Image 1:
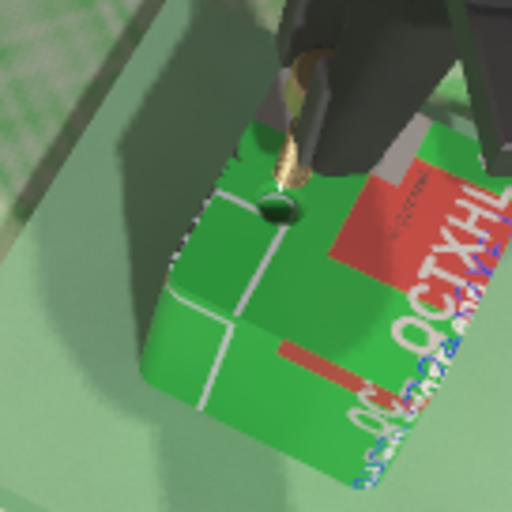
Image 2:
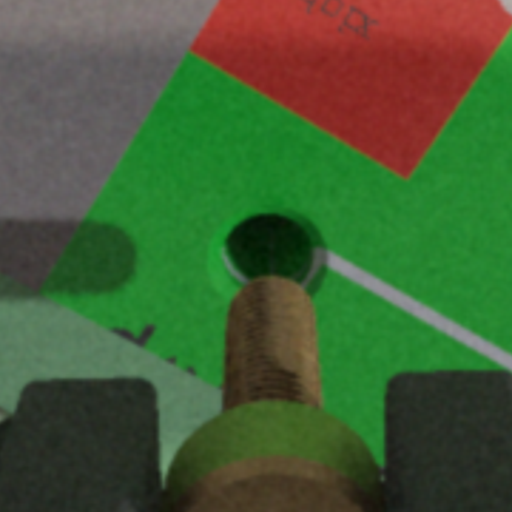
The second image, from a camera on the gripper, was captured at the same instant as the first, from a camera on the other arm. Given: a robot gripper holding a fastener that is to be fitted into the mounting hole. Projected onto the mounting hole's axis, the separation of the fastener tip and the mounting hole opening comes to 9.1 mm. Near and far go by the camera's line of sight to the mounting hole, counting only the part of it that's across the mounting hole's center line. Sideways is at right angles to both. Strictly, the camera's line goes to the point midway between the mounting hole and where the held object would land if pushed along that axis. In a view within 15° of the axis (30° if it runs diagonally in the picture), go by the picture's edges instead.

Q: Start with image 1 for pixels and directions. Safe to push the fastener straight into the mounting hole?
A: Yes. It's lined up and straight, so slide it straight in.
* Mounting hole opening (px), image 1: (280, 203)
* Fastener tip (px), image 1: (291, 174)
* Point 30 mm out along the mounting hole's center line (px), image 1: (319, 100)
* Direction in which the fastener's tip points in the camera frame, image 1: [-0.01, 0.51, 0.86]
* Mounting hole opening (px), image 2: (267, 261)
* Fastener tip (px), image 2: (270, 314)
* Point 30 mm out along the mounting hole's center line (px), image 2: (270, 488)
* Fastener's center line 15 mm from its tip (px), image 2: (272, 430)
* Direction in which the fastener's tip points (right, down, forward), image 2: [-0.06, -0.31, 0.95]
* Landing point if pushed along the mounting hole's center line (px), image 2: (270, 261)
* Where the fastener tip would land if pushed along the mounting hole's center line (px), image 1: (280, 204)
